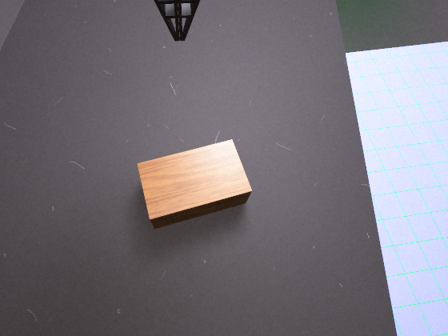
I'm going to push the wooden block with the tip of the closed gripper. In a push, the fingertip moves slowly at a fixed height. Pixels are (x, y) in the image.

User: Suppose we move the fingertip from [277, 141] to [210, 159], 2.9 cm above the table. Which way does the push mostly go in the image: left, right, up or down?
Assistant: left

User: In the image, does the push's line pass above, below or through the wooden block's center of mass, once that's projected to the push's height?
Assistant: Above it

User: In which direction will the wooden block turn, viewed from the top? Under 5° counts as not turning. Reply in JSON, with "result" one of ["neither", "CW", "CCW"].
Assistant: {"result": "CCW"}
